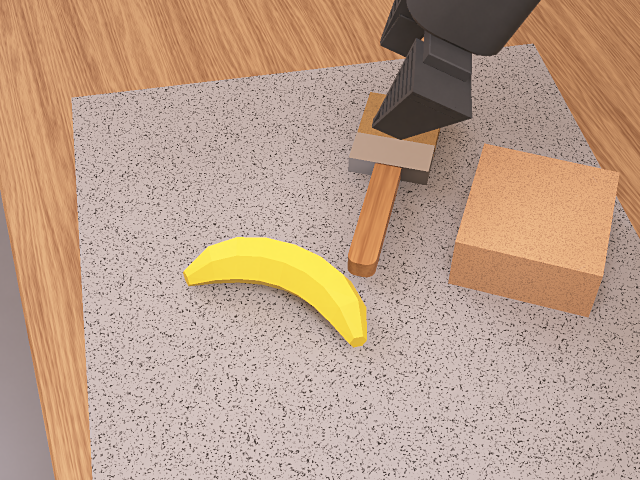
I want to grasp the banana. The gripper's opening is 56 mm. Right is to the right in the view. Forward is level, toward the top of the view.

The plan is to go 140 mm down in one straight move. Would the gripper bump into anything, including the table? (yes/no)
no
